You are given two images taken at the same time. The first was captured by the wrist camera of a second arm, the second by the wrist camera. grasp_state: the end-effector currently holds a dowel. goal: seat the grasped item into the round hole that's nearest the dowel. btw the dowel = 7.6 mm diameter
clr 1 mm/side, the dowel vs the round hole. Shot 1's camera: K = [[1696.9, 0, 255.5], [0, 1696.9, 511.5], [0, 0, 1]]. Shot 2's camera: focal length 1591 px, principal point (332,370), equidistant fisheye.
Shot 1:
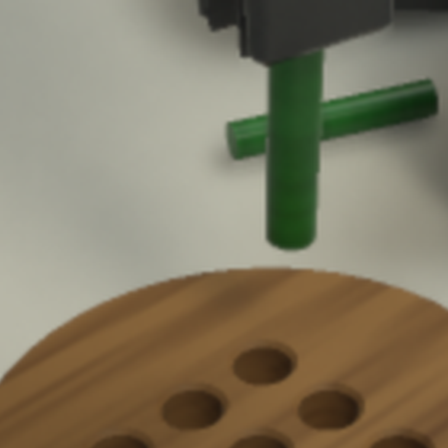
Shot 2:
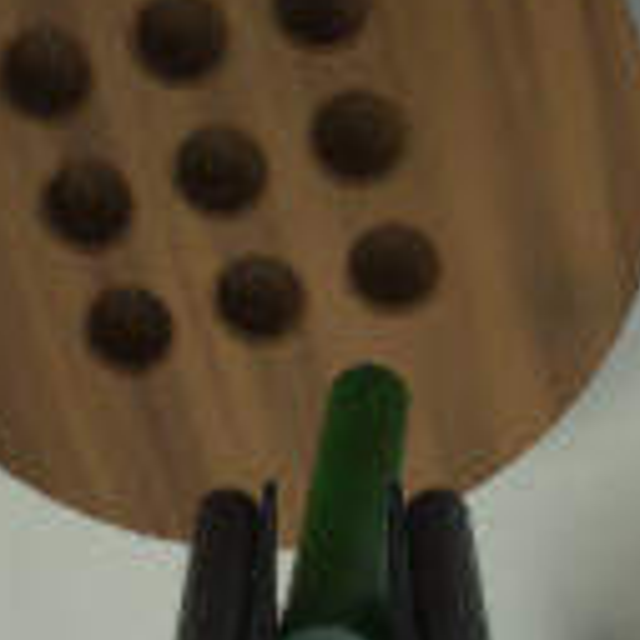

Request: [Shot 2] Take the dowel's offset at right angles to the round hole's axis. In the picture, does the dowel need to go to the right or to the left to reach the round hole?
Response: It needs to go to the right.

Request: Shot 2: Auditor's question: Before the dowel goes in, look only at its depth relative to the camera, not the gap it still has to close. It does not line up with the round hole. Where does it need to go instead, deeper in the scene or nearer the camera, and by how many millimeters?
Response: Nearer the camera, 4 mm

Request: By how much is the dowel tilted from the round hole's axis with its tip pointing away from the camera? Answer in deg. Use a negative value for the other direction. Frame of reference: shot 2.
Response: -1

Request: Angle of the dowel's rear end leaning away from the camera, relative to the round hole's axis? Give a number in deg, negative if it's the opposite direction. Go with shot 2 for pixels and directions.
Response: 1
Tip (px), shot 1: (290,235)
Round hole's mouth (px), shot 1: (262,362)
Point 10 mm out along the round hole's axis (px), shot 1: (260,311)
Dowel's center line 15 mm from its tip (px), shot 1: (293,149)
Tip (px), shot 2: (368,400)
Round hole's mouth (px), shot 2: (395,268)
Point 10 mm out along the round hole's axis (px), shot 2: (394,303)
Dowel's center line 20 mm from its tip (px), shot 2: (352,508)
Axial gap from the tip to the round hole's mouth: 24 mm
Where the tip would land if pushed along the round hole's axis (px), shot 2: (374,305)
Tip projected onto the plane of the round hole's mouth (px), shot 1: (292,361)
